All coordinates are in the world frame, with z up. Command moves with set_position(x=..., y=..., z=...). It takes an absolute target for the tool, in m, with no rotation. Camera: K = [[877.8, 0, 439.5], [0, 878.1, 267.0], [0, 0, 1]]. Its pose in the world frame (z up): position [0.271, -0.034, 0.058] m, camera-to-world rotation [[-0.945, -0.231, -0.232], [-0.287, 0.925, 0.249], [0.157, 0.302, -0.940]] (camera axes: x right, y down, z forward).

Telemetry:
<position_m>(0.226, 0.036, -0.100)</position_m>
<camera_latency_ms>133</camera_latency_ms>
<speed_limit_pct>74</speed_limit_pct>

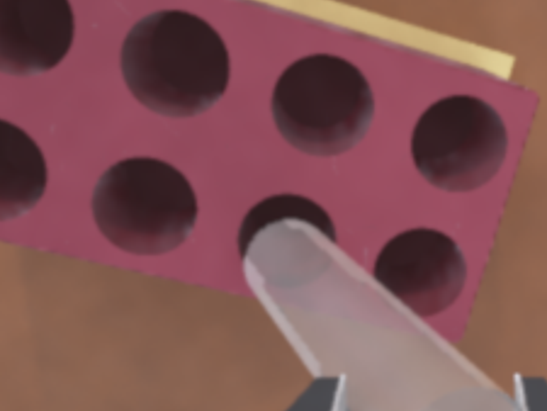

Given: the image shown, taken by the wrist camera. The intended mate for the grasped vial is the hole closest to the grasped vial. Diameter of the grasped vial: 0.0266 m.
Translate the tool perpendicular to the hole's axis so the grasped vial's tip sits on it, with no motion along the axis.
set_position(x=0.227, y=0.031, z=-0.100)
